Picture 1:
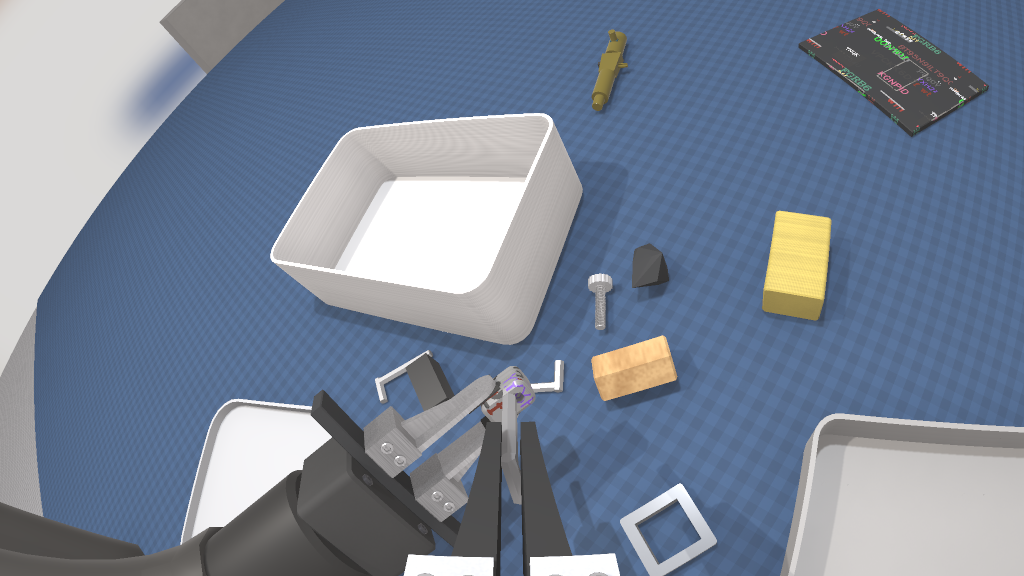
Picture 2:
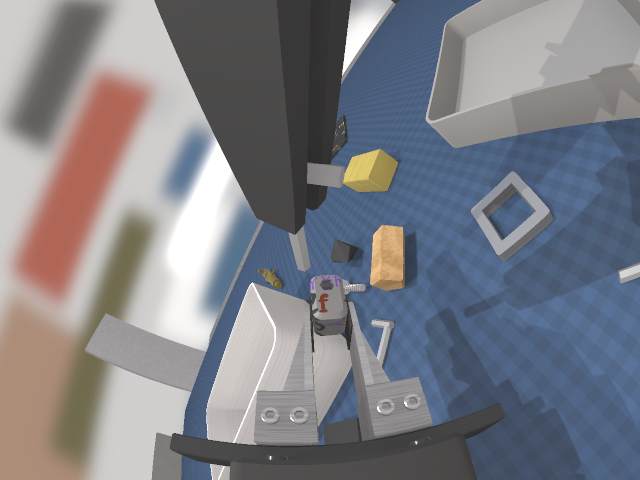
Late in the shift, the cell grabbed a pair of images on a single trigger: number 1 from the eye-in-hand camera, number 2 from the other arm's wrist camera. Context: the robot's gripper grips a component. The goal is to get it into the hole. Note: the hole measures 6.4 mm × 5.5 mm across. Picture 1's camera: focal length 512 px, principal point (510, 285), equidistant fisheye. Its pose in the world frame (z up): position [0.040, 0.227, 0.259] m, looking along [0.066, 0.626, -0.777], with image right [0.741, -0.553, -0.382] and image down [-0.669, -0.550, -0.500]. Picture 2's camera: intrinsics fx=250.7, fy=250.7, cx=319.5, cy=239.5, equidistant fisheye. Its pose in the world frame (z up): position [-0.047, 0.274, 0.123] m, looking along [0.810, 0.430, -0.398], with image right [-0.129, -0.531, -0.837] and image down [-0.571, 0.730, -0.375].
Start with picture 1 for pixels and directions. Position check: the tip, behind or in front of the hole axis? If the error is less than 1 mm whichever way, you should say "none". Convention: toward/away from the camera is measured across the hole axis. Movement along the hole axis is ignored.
in front

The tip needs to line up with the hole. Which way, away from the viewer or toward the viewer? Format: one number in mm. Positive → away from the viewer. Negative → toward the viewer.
8.5

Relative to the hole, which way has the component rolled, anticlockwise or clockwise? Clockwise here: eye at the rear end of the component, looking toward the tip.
clockwise

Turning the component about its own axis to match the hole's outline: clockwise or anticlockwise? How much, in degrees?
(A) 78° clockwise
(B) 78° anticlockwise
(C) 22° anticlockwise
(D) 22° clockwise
C

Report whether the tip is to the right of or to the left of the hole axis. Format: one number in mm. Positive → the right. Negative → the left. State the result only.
-3.0

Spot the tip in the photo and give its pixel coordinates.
(509, 398)

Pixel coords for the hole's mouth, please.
(517, 398)

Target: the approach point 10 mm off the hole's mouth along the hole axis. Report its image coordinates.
(522, 410)

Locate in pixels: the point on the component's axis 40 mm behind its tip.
(509, 459)

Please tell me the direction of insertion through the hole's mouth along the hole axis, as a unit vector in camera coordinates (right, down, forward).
[-0.16, -0.26, 0.95]

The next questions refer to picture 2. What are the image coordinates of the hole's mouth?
(327, 284)

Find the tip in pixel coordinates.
(303, 265)

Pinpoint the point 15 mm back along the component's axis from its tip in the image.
(298, 240)

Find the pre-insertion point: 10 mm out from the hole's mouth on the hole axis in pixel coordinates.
(327, 268)

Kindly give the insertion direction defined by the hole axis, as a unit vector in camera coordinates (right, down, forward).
[0.00, 0.74, 0.67]

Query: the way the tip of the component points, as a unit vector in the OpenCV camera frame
[0.07, 0.64, 0.77]

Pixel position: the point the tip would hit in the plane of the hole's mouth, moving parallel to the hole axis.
(305, 286)

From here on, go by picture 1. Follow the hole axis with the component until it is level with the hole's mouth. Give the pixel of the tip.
(504, 384)

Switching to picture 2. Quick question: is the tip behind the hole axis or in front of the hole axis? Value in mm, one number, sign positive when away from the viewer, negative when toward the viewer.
-0.6

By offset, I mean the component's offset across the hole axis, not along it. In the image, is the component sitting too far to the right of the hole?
No

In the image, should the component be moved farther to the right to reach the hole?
Yes
